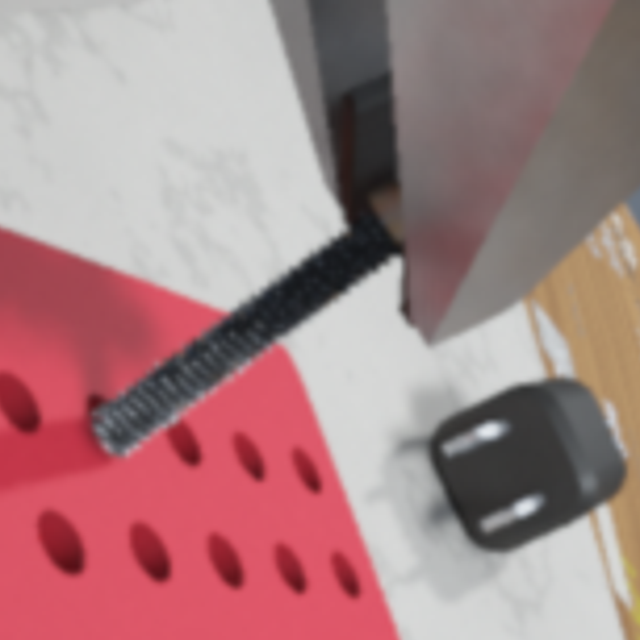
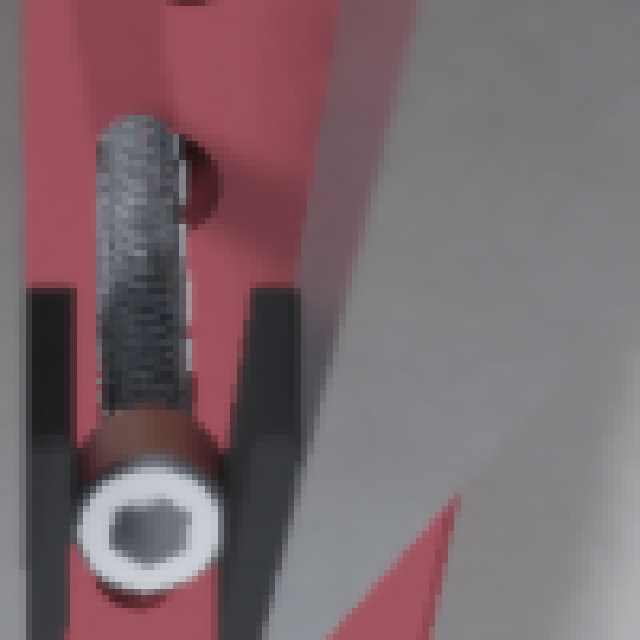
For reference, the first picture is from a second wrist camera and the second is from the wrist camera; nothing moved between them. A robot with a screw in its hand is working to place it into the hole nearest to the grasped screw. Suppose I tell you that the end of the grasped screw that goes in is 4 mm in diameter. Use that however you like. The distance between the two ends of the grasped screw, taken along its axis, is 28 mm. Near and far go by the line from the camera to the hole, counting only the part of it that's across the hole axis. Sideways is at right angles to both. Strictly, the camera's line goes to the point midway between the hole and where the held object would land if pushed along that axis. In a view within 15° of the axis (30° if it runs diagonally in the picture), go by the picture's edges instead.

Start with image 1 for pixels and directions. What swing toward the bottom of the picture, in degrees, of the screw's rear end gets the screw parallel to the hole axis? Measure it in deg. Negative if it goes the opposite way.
6
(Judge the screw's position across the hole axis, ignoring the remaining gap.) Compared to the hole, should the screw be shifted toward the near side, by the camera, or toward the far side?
Toward the far side, 2.0 mm.
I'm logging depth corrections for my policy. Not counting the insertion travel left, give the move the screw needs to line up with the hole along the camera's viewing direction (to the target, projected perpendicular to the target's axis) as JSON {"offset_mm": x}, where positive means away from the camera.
{"offset_mm": 2.0}
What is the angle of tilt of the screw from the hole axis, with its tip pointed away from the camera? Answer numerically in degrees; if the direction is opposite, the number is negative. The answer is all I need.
-7
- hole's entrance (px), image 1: (106, 422)
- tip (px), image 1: (105, 437)
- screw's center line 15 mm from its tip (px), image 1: (276, 311)
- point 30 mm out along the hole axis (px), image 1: (474, 217)
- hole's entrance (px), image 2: (169, 185)
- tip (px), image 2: (137, 153)
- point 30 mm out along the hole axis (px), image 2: (75, 533)
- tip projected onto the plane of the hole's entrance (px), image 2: (138, 149)
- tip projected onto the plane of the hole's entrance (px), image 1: (101, 439)
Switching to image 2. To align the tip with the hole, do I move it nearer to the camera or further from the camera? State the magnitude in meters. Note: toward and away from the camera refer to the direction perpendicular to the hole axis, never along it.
0.0011 m further
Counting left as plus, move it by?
-1.9 mm
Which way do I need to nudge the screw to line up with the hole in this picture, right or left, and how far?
Right, 1.9 mm
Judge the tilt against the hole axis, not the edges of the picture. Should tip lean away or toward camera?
away
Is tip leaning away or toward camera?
toward
